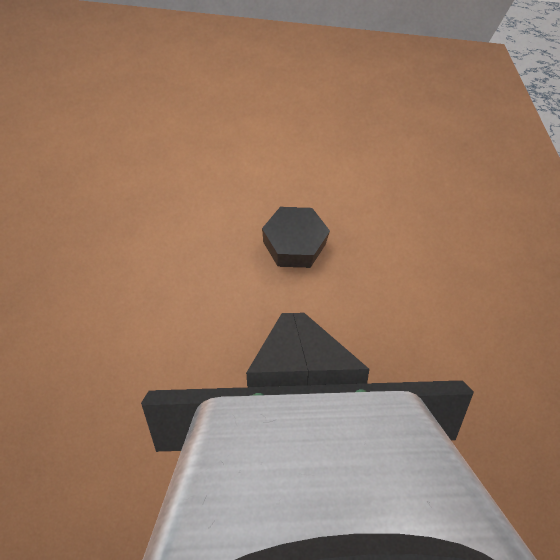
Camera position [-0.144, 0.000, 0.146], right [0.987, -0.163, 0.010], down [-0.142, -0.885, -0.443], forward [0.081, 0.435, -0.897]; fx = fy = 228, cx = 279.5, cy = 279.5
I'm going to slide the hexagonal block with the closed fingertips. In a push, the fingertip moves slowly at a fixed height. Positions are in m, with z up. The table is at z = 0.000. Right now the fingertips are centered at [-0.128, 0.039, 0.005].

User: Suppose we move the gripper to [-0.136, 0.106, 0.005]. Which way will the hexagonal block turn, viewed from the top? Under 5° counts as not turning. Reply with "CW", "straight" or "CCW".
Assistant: CW

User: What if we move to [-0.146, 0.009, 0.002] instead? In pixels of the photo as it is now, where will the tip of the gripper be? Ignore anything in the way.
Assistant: [272, 376]
